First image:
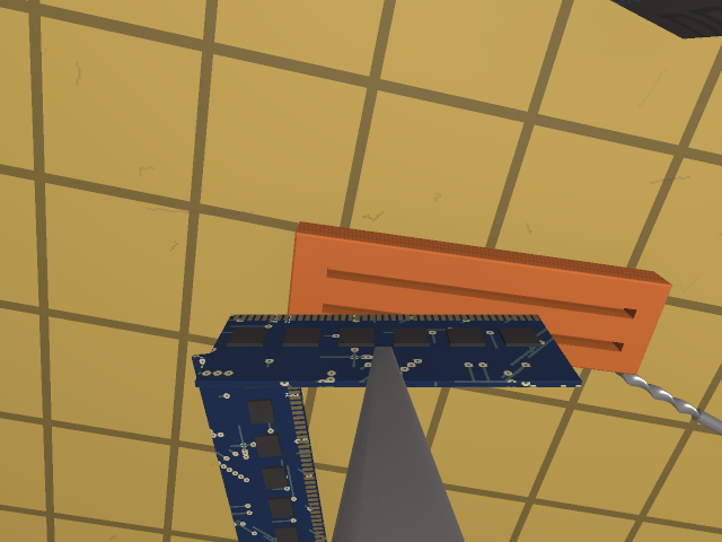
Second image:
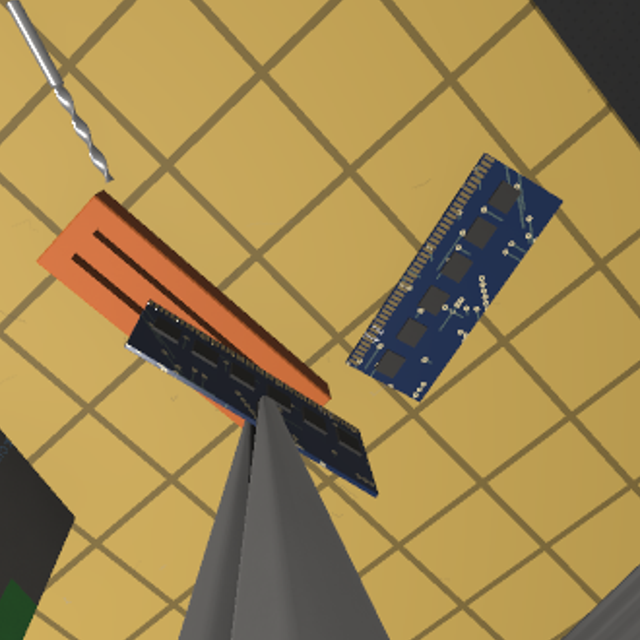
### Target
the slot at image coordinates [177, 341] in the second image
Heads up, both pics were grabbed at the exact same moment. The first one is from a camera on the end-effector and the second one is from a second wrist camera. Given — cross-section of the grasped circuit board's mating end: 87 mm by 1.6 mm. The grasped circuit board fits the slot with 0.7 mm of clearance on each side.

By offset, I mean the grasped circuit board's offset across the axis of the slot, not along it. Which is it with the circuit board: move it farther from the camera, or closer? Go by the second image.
Move it closer to the camera, 6 mm.

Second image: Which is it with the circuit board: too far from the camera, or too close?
Too far from the camera, 6 mm.

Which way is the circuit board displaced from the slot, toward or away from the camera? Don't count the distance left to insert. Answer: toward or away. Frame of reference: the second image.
away

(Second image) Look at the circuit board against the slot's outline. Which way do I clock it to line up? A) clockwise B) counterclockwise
A

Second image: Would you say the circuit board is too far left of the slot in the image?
No

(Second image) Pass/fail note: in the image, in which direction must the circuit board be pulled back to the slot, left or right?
Left

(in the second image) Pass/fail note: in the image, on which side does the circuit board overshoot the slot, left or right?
Right
